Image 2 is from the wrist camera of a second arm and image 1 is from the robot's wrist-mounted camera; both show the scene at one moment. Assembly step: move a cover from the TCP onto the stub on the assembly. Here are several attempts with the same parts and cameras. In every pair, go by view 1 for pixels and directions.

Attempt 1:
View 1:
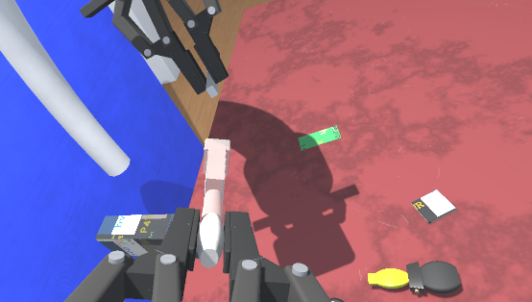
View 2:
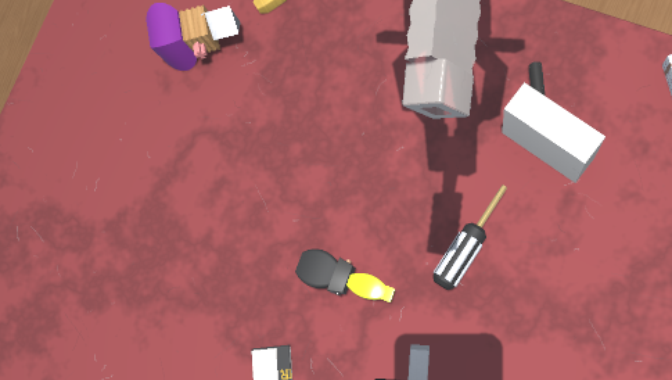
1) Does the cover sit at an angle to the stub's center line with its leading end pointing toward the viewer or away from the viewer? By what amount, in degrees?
1 degree toward

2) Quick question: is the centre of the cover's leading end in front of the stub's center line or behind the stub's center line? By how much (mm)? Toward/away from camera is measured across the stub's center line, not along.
5.7 mm behind

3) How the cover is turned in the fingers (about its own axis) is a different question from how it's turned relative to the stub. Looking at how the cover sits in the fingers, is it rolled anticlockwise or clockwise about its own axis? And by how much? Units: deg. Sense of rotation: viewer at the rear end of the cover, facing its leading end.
0 degrees

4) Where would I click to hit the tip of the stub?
(212, 91)

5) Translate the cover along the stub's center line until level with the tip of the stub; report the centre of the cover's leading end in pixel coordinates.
(217, 100)

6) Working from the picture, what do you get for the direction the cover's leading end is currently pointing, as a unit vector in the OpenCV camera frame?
[0.02, -0.56, 0.83]

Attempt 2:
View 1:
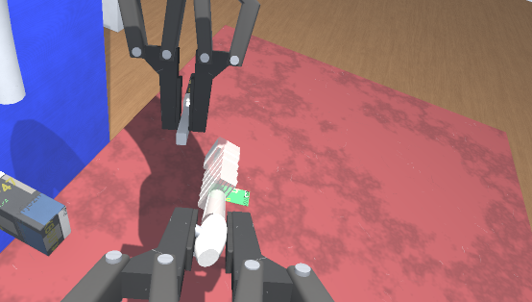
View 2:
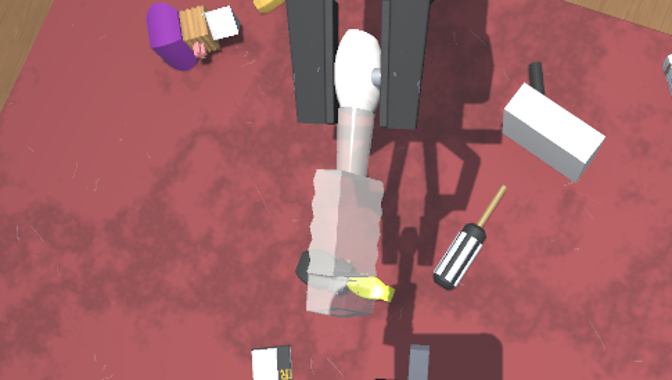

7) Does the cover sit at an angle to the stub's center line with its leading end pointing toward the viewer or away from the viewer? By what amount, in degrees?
0 degrees

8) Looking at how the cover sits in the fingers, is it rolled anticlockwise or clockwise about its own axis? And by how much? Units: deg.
27 degrees clockwise

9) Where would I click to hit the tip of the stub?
(181, 139)

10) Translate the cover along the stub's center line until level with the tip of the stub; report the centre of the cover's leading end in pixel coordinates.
(223, 144)

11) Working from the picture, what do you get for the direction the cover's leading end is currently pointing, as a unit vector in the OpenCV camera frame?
[0.07, -0.55, 0.83]

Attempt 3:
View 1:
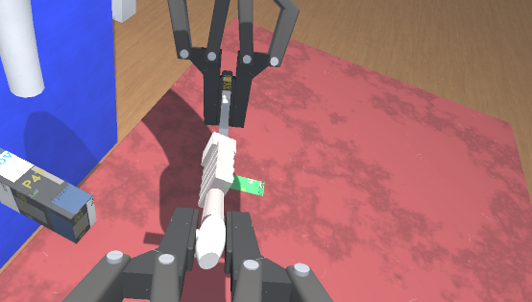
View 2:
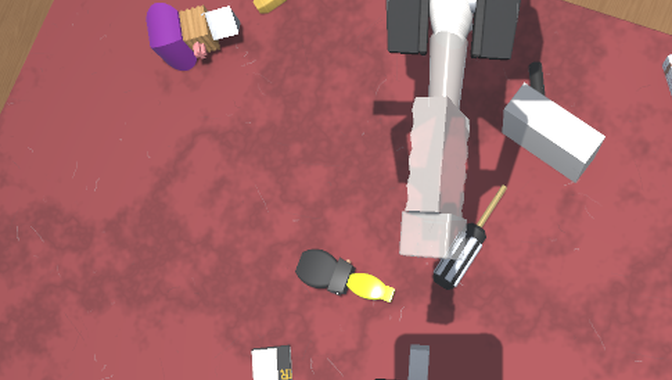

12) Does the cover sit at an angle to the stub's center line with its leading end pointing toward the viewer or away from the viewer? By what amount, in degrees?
2 degrees toward

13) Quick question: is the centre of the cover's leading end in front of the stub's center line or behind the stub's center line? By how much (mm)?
7.3 mm in front

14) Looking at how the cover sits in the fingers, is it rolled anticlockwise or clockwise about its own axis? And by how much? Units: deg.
20 degrees clockwise

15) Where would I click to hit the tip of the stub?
(223, 134)

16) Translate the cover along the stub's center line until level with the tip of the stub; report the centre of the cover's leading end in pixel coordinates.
(221, 122)

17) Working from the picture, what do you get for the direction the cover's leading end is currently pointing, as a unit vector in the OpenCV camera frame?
[0.04, -0.61, 0.79]

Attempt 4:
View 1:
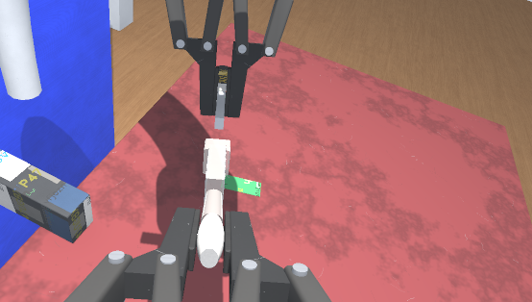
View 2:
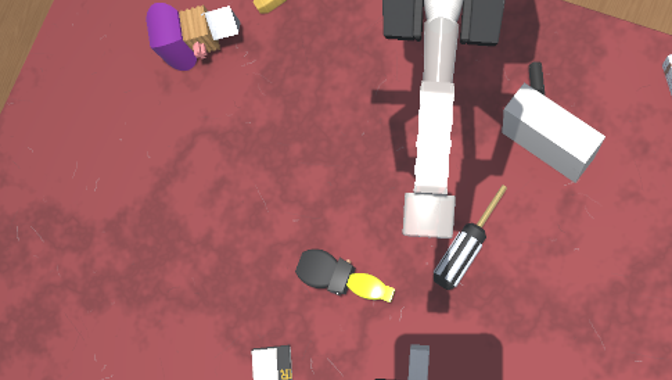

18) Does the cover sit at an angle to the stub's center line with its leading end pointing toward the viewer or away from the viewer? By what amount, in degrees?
0 degrees

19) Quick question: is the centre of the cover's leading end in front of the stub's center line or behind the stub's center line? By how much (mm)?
0.0 mm

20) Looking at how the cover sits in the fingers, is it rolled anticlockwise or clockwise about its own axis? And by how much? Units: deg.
0 degrees

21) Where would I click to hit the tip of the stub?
(219, 123)

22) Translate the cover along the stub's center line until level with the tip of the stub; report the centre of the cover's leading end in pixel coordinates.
(219, 123)

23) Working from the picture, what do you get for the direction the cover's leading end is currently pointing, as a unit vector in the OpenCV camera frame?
[0.02, -0.56, 0.83]
